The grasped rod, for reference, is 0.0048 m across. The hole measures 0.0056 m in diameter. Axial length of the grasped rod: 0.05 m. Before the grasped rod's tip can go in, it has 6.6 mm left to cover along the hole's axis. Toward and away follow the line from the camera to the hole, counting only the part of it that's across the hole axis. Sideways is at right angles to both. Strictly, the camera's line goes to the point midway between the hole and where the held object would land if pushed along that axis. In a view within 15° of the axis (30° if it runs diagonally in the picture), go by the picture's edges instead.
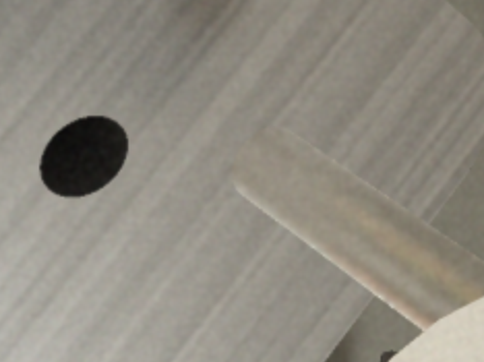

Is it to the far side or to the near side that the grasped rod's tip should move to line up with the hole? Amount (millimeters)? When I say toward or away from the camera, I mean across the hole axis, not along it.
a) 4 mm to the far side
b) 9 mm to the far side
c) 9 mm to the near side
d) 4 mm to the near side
d
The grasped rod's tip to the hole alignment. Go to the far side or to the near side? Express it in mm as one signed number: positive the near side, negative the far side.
4
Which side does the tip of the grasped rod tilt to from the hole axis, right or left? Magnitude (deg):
Left, 5°
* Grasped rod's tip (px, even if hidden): [260, 158]
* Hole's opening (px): [84, 156]
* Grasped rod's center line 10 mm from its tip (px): [357, 227]
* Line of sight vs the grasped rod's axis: 43°
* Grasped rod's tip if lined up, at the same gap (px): [130, 207]
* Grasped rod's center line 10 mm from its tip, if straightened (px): [345, 237]
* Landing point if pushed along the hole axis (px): [211, 112]
